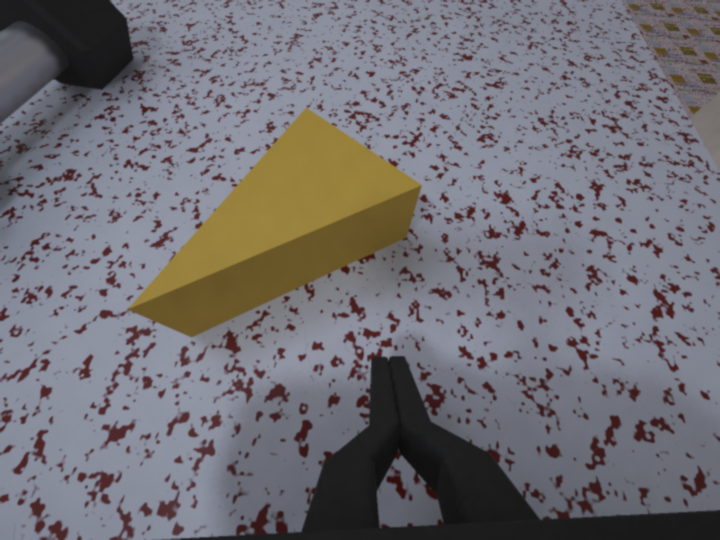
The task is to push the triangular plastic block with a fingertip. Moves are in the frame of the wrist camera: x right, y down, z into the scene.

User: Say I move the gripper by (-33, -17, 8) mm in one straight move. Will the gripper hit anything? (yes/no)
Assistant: no
